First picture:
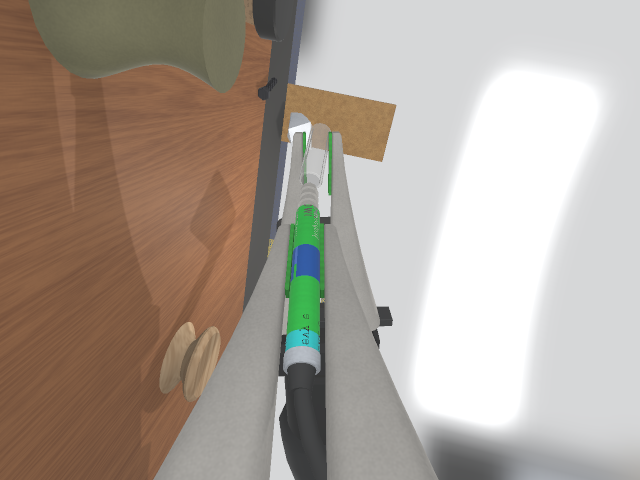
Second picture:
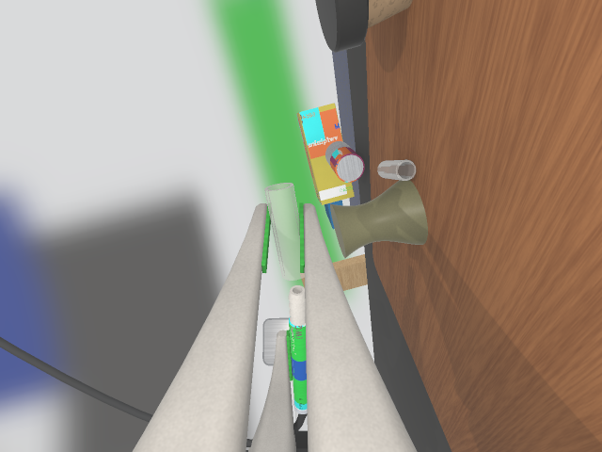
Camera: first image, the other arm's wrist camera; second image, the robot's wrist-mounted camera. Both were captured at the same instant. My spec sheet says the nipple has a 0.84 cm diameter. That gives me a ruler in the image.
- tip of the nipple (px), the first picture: (309, 189)
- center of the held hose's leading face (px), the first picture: (310, 180)
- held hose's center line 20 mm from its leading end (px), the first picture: (316, 153)
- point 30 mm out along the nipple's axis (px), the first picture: (310, 155)
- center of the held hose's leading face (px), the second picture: (295, 274)
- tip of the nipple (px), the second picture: (297, 290)
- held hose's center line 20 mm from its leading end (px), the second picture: (286, 229)
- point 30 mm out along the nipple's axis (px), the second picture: (294, 231)
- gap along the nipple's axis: 11.2 mm
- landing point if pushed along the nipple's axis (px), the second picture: (296, 294)
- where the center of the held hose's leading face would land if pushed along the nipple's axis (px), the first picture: (310, 194)
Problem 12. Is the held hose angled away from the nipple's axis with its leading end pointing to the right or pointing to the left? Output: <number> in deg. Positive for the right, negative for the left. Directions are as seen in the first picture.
-7
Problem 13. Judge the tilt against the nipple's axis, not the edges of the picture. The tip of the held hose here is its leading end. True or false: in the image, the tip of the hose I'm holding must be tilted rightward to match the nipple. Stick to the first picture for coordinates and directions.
True
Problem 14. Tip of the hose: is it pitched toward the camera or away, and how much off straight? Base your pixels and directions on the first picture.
Away, 11°
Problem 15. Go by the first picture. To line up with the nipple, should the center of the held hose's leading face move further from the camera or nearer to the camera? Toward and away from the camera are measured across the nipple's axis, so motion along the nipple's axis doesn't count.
nearer
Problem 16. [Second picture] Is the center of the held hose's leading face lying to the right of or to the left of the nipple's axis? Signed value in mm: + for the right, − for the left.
-0.5
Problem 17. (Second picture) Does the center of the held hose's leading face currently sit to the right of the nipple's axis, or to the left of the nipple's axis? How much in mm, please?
0.5 mm left
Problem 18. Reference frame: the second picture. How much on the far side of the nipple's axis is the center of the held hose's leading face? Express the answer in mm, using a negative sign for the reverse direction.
-2.9
